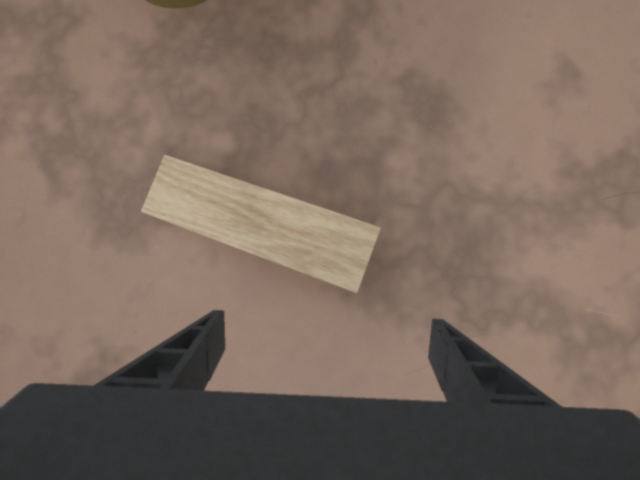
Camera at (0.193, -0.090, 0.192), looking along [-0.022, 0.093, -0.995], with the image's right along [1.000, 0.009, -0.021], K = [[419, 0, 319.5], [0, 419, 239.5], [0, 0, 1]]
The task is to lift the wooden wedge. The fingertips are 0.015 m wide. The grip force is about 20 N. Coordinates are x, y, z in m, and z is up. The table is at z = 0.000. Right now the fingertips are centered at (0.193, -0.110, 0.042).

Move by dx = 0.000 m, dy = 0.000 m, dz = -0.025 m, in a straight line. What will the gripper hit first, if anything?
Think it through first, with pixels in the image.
Path of the gripper's tip: (326, 334) to (327, 326)
Height above the table: 0.042 m to 0.018 m
Nothing is in the way.
Answer: Nothing
